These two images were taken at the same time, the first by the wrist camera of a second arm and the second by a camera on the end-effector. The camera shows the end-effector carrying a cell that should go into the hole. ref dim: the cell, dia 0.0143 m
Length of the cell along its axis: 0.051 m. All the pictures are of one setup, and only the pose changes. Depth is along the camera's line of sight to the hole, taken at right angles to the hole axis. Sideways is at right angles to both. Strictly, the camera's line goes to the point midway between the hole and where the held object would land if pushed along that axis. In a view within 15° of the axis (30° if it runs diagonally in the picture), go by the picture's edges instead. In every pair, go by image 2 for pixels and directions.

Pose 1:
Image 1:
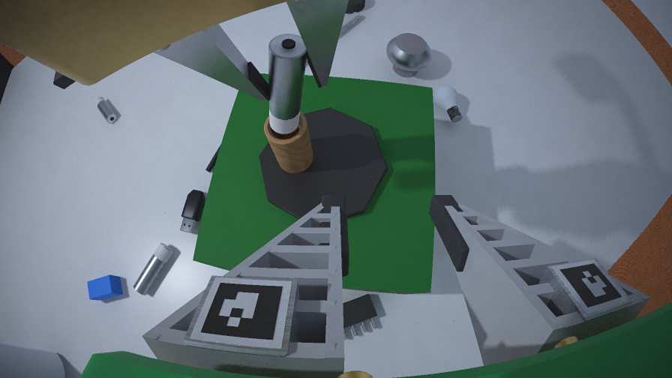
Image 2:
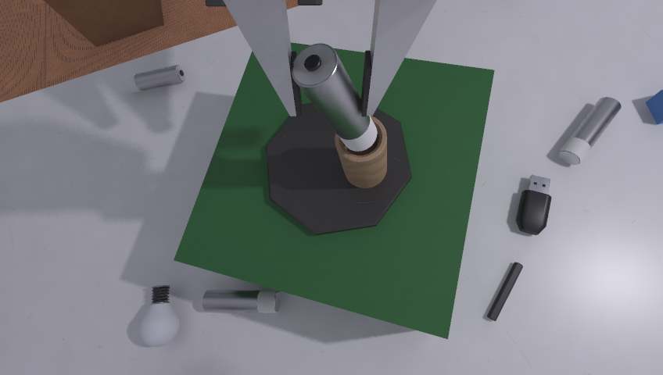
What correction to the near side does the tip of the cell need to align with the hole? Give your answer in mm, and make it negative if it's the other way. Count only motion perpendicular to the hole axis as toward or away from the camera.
-0.2
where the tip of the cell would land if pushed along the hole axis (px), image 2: x=360, y=137

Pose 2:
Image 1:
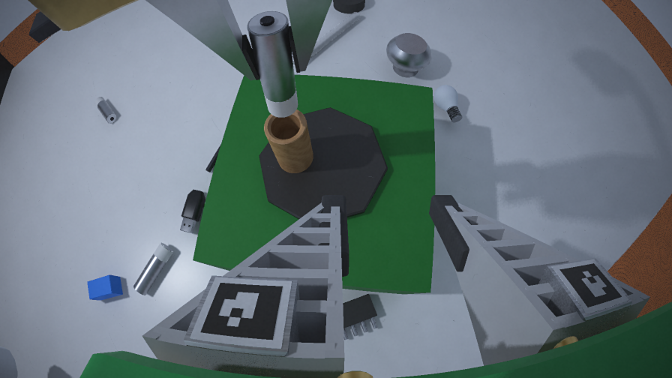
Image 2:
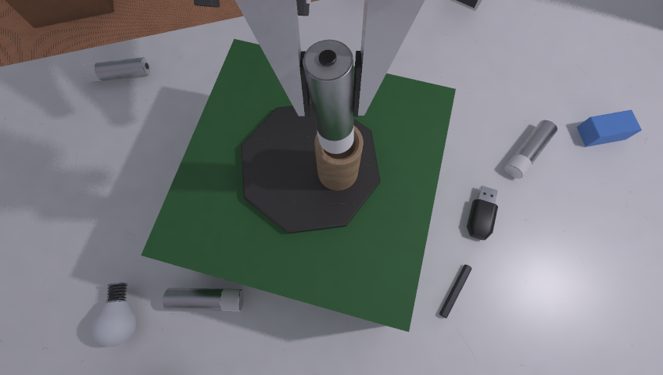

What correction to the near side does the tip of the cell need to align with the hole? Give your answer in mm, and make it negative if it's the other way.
-3.7

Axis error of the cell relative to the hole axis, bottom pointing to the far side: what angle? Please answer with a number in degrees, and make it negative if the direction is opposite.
0

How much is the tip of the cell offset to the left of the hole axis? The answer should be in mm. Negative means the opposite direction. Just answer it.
1.1
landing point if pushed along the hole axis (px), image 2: x=336, y=149

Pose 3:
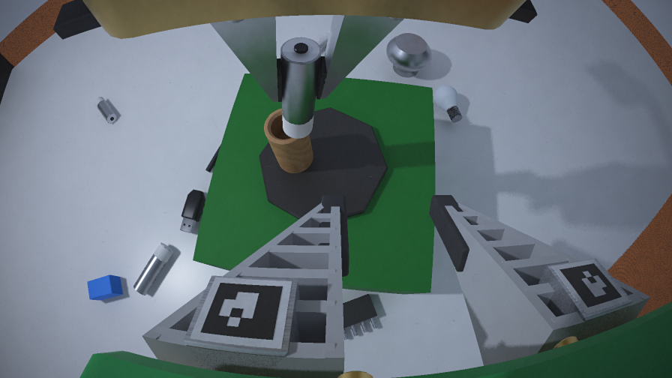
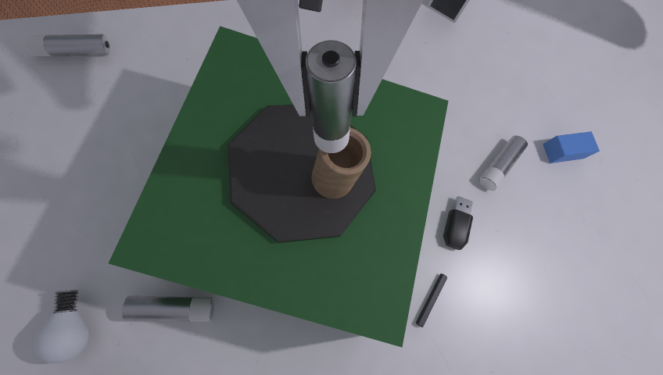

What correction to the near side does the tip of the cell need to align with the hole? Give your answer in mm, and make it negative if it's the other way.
1.4

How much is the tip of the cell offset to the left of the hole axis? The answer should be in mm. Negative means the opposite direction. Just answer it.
7.4
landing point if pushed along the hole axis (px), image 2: x=330, y=140
